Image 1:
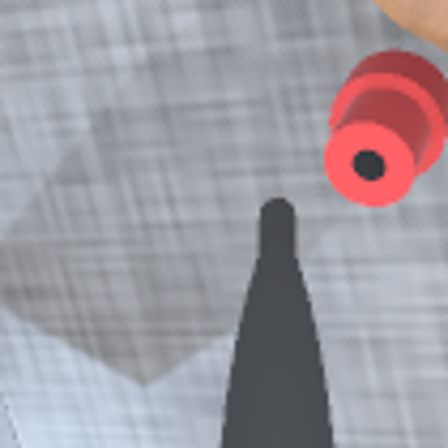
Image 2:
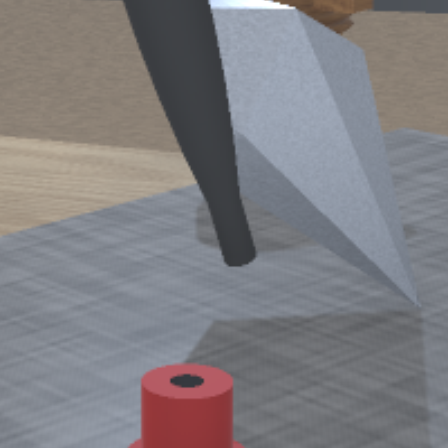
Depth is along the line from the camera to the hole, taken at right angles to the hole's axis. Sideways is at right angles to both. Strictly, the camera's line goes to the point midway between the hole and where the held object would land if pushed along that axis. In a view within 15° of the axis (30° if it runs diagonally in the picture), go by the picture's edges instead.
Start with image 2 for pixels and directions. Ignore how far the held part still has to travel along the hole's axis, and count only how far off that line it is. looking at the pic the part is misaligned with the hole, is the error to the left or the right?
to the right
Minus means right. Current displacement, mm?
-7 mm
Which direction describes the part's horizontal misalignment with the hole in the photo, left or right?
Right
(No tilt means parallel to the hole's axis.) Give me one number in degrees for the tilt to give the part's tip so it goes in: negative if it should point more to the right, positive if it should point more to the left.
+15°
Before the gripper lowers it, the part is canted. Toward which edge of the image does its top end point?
Left
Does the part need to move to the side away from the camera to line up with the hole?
No
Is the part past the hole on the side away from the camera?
Yes
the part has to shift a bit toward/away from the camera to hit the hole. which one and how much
toward, 3 mm
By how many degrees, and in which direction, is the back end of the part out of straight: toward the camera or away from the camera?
9°, toward the camera
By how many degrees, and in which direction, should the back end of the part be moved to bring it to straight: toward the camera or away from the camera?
9°, away from the camera
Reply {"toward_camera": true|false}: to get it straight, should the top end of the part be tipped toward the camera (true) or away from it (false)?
{"toward_camera": false}
